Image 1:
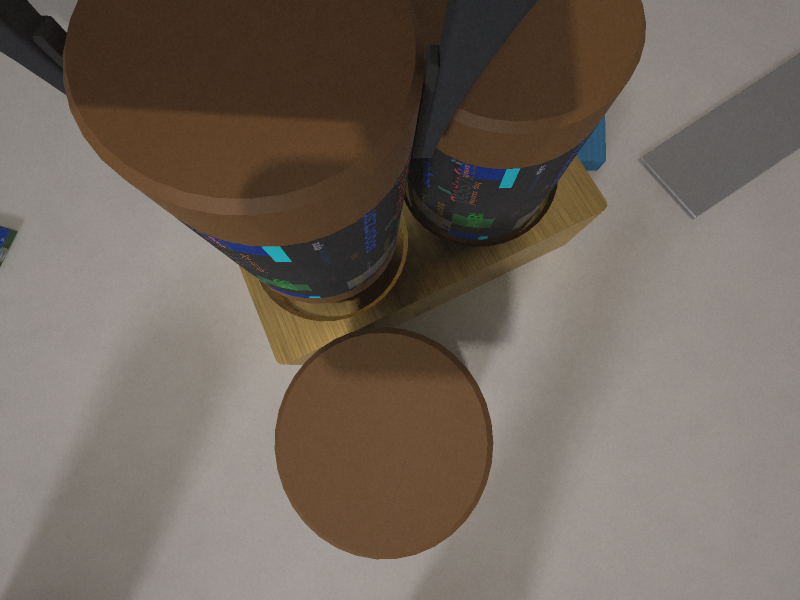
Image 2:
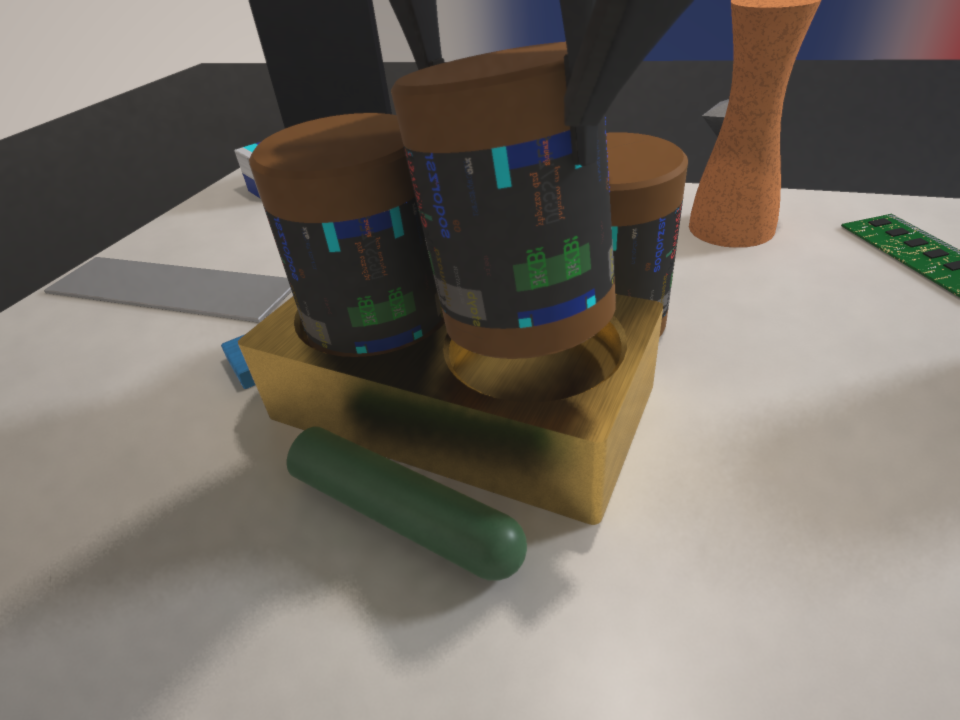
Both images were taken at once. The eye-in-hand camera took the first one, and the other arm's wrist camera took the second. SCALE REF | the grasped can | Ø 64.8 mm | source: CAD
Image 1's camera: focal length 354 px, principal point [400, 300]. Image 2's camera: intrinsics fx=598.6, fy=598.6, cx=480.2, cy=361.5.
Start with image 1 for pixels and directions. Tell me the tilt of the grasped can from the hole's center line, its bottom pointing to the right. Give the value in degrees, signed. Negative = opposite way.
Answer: -8.0

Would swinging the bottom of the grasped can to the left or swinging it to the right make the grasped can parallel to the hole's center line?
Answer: right

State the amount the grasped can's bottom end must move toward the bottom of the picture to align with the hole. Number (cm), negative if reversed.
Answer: 0.14

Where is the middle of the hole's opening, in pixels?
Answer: [329, 242]

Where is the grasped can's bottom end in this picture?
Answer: [321, 229]

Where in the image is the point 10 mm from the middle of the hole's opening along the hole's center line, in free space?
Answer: [322, 234]

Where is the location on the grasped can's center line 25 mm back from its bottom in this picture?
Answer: [310, 202]

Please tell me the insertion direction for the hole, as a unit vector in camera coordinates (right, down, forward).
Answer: [0.07, 0.19, 0.98]

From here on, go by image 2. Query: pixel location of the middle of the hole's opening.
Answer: [533, 340]

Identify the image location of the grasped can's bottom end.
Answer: [529, 315]

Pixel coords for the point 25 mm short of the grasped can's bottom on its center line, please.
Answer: [520, 254]

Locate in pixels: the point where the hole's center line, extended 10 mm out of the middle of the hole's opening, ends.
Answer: [532, 319]

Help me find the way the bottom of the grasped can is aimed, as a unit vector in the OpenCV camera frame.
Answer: [0.17, 0.83, 0.53]

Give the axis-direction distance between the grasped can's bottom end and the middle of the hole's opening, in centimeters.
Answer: 1.26

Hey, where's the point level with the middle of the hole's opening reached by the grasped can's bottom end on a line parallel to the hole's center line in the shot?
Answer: [530, 341]

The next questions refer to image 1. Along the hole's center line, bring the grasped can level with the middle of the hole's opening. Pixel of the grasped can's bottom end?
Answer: [329, 239]

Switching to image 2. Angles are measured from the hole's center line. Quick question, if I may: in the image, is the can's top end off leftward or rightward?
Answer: It is off 5.2° leftward.

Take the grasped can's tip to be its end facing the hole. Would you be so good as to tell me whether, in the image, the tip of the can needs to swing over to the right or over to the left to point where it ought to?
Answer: It needs to swing 5.2° over to the left.

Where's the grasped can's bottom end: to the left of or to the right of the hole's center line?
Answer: left

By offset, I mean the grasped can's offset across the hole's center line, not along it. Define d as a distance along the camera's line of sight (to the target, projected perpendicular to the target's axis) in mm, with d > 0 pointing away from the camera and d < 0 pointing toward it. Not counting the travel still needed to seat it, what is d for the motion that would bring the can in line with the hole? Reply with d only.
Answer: 0.9

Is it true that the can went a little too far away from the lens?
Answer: No
